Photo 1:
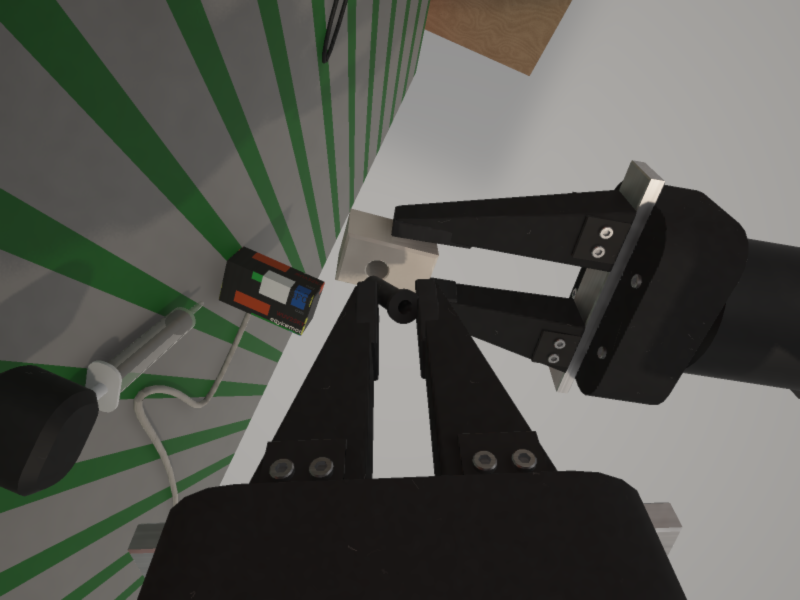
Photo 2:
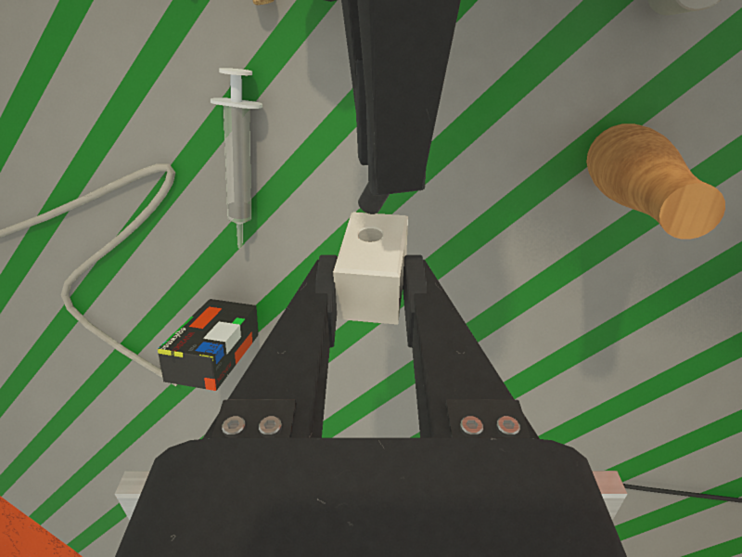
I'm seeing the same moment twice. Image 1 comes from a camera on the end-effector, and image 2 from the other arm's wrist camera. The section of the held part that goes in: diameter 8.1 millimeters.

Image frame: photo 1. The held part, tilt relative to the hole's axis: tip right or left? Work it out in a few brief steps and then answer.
Tip at (372, 286)
30 mm back along its center line: (401, 304)
If it were straight, that would be at (371, 337)
The difference has a component of 29.3 px right
At about 3.13 px/mm, that's 29.3 / 3.13 = 9.4 mm
Its back end leans asin(9.4 / 30) = 18° that way, so its tip points left
=> Left

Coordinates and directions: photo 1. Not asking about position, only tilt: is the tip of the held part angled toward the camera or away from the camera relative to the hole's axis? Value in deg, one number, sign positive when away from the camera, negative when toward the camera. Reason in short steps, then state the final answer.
Tip at (372, 286)
30 mm back along its center line: (401, 304)
If it were straight, that would be at (371, 337)
The difference has a component of 26.4 px toward the camera
At about 2.51 px/mm, that's 26.4 / 2.51 = 10.5 mm
Its back end leans asin(10.5 / 30) = 20° that way, so its tip points away from the camera
=> 20
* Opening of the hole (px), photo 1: (377, 270)
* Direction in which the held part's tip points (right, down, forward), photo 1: [-0.35, -0.22, 0.91]
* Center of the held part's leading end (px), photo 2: (369, 204)
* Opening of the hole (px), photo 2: (370, 234)
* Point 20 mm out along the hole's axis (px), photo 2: (369, 183)
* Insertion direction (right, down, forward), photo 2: [0.01, 0.77, 0.64]
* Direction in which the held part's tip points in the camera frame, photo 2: [-0.37, 0.50, 0.78]
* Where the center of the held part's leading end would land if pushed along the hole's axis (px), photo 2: (369, 231)
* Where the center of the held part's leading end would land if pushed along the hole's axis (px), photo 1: (373, 270)
